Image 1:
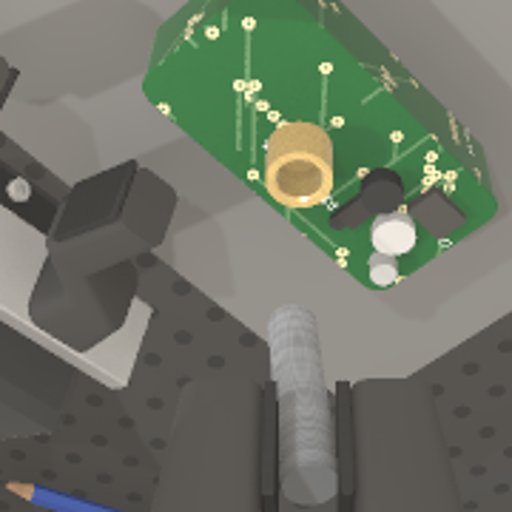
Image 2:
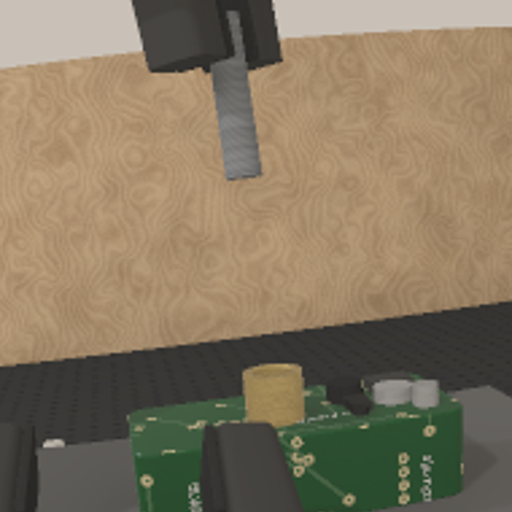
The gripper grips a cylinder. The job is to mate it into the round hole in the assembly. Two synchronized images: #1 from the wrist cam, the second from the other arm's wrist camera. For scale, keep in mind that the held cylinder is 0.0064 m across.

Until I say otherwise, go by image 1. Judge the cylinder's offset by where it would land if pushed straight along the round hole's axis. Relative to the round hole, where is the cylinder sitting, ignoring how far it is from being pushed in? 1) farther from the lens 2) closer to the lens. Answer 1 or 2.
2

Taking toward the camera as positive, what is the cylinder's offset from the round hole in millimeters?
1 mm

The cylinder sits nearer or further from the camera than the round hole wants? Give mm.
Nearer, 1 mm.

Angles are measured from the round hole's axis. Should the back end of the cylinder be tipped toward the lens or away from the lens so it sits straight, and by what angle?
Away from the lens, 5°

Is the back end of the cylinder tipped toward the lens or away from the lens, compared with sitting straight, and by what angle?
Toward the lens, 5°

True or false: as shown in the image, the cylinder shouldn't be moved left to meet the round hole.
True

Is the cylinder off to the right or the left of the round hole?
It's off to the left.

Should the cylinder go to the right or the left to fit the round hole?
It should go to the right.

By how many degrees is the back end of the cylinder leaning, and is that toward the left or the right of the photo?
4°, toward the right.

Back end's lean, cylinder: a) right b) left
a

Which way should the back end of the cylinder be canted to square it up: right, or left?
It should be canted left.
